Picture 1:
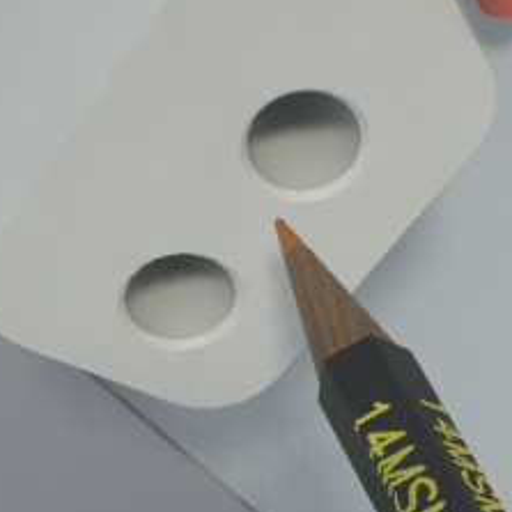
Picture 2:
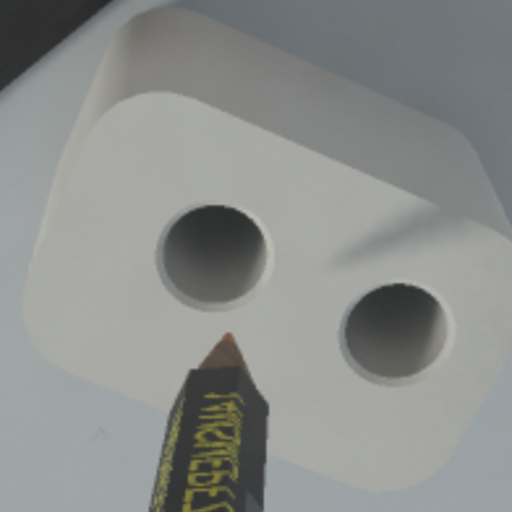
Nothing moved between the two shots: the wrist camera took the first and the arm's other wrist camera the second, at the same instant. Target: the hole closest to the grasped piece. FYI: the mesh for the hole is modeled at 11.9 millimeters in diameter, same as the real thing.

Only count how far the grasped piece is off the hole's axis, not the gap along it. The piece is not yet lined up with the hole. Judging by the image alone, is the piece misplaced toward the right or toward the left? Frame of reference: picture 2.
Toward the right
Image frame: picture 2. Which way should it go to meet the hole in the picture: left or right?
Left
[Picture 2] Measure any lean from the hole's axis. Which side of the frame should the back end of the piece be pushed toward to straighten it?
Right
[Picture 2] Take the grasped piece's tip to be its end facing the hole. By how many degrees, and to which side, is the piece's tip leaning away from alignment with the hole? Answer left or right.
3 degrees, right
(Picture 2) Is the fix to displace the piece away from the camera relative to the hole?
No
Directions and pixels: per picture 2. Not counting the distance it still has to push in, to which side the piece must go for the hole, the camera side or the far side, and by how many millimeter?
To the camera side, 5 mm.
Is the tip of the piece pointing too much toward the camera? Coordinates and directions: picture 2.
No
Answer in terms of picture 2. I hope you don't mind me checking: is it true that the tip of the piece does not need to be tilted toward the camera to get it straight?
No
